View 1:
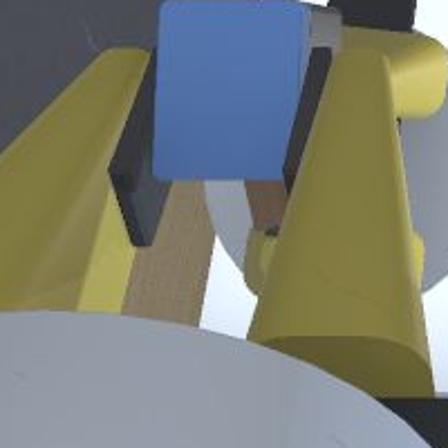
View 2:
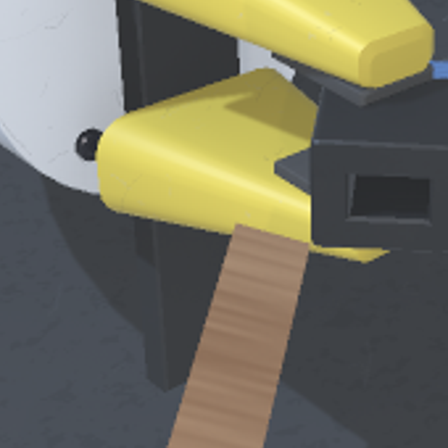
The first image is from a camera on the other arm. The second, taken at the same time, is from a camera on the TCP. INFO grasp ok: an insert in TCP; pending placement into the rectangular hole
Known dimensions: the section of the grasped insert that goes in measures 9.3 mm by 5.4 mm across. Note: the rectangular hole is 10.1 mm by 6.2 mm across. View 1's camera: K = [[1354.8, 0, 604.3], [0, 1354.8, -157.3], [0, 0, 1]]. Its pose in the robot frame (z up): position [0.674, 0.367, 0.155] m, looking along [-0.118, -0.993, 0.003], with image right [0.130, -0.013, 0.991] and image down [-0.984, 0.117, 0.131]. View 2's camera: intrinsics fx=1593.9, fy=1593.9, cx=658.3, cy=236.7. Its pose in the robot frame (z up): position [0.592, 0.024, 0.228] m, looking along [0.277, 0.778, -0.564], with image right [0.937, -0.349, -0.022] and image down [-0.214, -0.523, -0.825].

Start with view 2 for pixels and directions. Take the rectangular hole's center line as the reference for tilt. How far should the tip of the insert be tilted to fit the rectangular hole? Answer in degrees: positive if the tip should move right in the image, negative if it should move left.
-2°
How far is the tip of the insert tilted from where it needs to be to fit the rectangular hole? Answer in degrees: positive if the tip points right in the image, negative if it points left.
+2°
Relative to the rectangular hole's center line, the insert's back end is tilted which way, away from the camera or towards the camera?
away
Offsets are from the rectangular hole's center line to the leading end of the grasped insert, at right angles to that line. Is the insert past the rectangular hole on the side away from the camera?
Yes
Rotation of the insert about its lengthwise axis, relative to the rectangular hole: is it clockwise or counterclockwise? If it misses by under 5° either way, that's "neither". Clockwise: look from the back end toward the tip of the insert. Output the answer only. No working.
clockwise
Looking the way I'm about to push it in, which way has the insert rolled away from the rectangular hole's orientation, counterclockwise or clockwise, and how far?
Clockwise, 16°.
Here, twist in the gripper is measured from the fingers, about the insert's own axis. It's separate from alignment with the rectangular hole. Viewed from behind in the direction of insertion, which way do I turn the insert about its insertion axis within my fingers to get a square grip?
Anticlockwise
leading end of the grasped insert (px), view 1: [267, 192]
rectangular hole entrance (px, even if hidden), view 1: [278, 85]
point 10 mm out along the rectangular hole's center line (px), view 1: [295, 84]
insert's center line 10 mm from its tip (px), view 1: [280, 188]
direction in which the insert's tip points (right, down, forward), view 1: [0.06, -0.19, -0.98]
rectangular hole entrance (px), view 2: [389, 199]
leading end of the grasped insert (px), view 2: [268, 250]
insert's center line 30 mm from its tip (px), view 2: [223, 414]
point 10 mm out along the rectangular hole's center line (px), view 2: [384, 241]
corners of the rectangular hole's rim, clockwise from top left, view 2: [349, 176], [429, 180], [428, 221], [349, 217]
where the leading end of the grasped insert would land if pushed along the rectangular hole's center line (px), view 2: [276, 213]
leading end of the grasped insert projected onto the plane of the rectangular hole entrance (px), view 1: [250, 198]
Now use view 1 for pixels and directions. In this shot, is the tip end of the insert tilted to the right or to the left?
It's tilted to the right.
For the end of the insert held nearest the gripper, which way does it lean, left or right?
left
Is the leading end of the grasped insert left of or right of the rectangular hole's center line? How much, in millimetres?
left, 3 mm
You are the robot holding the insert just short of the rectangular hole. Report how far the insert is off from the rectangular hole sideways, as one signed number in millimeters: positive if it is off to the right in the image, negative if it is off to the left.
-3 mm
